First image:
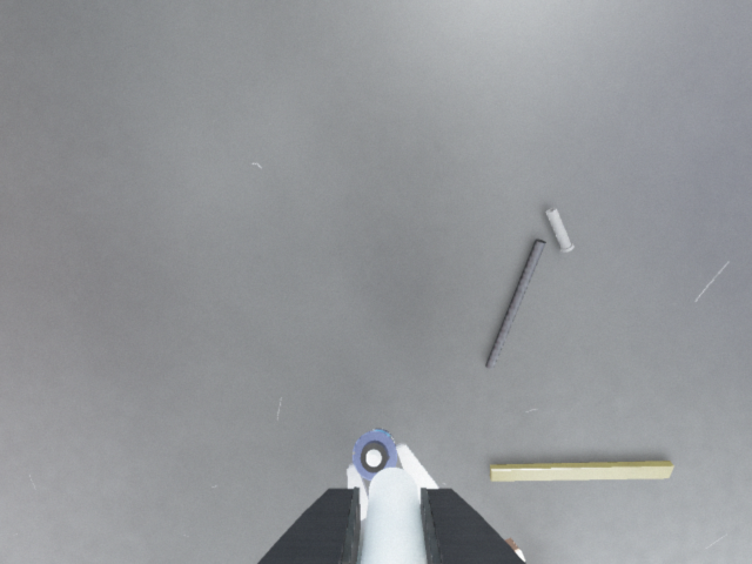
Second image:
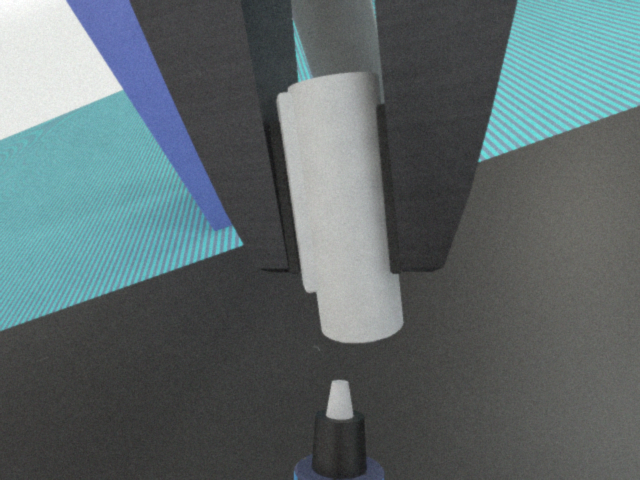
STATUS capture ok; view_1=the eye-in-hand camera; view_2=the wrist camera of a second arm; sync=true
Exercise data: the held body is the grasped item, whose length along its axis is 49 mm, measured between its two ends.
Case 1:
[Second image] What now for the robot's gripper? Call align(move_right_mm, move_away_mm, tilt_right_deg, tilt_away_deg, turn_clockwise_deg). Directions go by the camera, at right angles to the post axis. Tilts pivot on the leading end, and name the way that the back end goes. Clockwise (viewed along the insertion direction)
align(-4.7, 10.8, 7, 20, 0)
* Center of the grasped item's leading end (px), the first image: x=393, y=491
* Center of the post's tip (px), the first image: x=372, y=459
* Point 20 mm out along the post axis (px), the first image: x=370, y=465
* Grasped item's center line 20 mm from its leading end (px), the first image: x=393, y=531
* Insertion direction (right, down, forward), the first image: [0.03, 0.38, 0.92]
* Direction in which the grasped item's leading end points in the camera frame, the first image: [0.05, 0.03, 1.00]
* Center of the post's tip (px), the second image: x=340, y=381
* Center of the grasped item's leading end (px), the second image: x=362, y=325
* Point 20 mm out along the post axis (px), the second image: x=341, y=295
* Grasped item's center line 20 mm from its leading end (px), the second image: x=351, y=232
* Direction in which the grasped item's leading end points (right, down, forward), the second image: [0.13, 0.97, 0.19]
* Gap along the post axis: 13.9 mm
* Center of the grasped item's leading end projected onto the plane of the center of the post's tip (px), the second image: x=361, y=393
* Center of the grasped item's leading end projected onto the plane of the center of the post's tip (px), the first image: x=393, y=485
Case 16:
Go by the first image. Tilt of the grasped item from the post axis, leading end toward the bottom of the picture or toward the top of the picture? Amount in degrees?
21 degrees up
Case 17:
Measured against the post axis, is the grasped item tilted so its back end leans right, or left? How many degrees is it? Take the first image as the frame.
1 degree left
